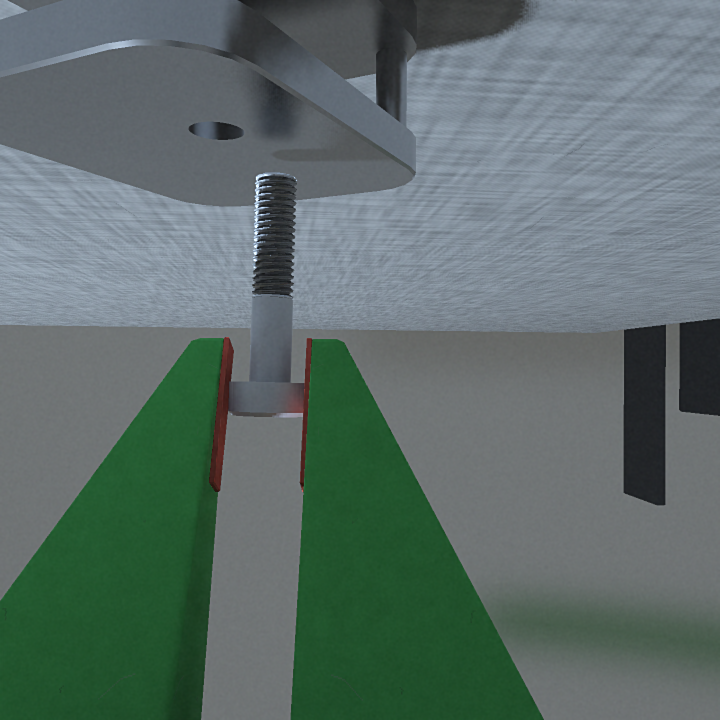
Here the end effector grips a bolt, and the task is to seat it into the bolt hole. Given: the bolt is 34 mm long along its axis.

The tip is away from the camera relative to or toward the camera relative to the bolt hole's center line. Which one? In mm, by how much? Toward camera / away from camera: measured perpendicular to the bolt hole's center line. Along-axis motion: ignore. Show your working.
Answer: Tip at (276, 178), bolt hole at (216, 131)
Gap along the axis ≈ 3.2 mm
Pushed straight in, it lands at (276, 155)
Its miss has a component of 20.7 px away from the camera
Scale that way ≈ 2.29 px/mm
Offset = 20.7 / 2.29 = 9.0 mm
Answer: Away, 9.0 mm
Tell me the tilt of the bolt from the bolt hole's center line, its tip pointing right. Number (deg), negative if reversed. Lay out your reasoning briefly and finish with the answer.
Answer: Tip at (276, 178)
30 mm back along its center line: (269, 389)
If it were straight, that would be at (274, 389)
The difference has a component of 5.2 px left
At about 7.15 px/mm, that's 5.2 / 7.15 = 0.7 mm
Its back end leans asin(0.7 / 30) = 1° that way, so its tip points right
Answer: +1
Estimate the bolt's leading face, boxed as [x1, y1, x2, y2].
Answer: [255, 171, 296, 183]
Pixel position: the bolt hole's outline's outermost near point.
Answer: (215, 121)
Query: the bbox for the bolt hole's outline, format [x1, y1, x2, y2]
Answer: [188, 121, 244, 139]
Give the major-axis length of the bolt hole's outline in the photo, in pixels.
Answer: 56 px
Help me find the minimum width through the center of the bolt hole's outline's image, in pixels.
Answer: 18 px
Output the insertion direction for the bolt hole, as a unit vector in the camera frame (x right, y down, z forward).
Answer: [0.01, -1.00, 0.01]
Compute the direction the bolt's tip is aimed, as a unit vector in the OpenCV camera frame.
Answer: [0.03, -1.00, 0.04]
